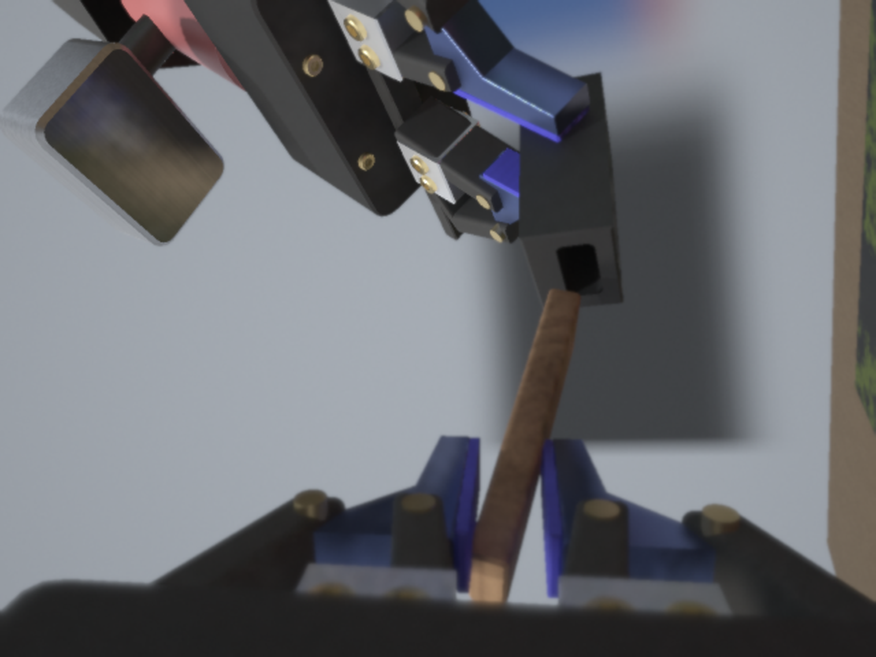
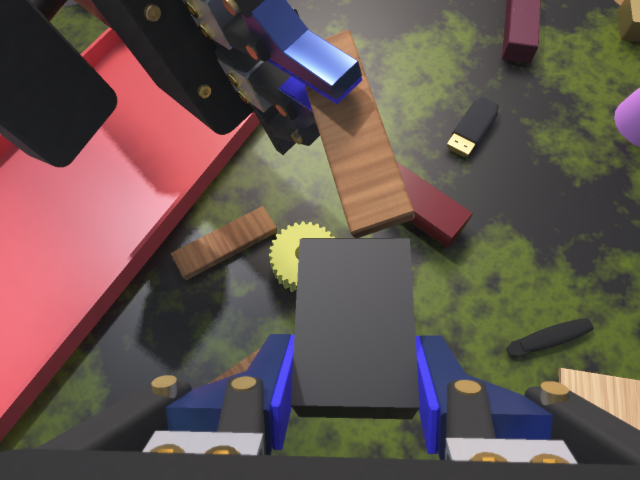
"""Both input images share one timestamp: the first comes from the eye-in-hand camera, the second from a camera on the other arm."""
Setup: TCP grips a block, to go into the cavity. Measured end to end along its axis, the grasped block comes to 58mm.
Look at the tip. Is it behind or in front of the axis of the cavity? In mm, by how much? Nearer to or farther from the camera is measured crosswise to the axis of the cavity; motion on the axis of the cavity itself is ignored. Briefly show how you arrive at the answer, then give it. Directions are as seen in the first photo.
The first photo: tip at (562, 318), cavity at (580, 271)
The second photo: tip at (383, 226), cavity at (351, 254)
Let g be the gap along the axis, d the offset away from the first photo's camera, and s the offset to the right in the first photo
s ≈ -3.8 mm
In the first photo it looks 9.3 mm out along the axis: 0.83 g + 0.55 d + 0.01 s = 9.3
In the second photo it looks 8.2 mm across the axis (right is positive): 0.99 d + 0.12 s = 8.2
Solving: g = 5.5 mm, d = 8.7 mm
Answer: behind, 8.7 mm
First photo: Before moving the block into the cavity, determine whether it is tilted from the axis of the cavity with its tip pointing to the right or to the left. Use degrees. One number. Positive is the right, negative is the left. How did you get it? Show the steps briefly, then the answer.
Tip at (562, 318)
50 mm back along its center line: (499, 539)
If it were straight, that would be at (570, 575)
The difference has a component of 65.6 px to the left
At about 6.17 px/mm, that's 65.6 / 6.17 = 10.6 mm
Its back end leans asin(10.6 / 50) = 12° that way, so its tip points to the right
Answer: 12
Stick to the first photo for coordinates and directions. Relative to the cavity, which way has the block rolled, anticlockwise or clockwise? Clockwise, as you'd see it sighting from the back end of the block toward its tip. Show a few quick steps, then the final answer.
Across its tip, its midline runs from (550, 316) to (574, 321)
Matched to the cavity, that would run from (550, 318) to (574, 319)
So it's rolled about 12° clockwise
Answer: clockwise
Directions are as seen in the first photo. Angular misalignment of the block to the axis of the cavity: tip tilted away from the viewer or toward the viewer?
away
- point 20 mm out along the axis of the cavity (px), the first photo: (584, 363)
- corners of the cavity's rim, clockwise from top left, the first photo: (554, 247), (594, 242), (603, 293), (567, 297)
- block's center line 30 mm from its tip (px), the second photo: (350, 126)
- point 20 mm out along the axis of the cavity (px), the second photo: (351, 189)
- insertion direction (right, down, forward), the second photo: [-0.03, 0.89, -0.46]
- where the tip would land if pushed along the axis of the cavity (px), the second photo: (384, 245)
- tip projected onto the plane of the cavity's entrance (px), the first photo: (561, 295)
